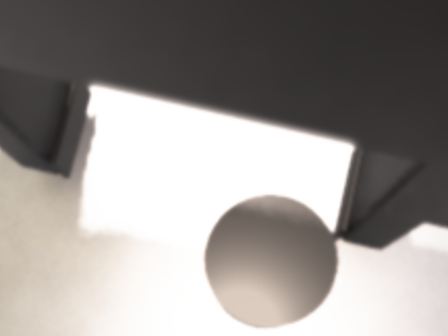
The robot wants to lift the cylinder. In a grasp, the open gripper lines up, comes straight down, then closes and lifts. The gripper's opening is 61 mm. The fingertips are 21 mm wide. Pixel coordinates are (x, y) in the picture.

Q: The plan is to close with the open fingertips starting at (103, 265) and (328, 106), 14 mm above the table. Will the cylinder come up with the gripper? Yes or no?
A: No
